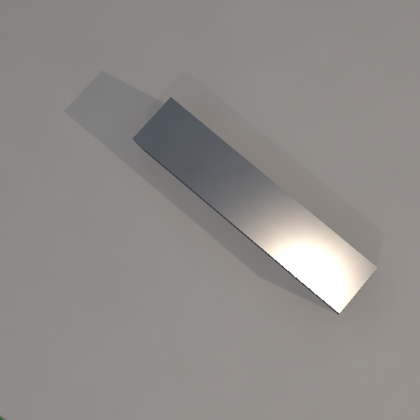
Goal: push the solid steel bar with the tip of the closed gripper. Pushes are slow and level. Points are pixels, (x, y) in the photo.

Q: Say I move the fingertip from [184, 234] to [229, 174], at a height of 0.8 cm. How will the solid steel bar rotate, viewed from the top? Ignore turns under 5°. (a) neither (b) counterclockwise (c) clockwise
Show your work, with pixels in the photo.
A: In the photo, it goes mostly up.
The center of mass is at [255, 206].
The push's line passes left of the center of mass.
Pushing up, left of the center of mass, turns it clockwise.
Answer: c
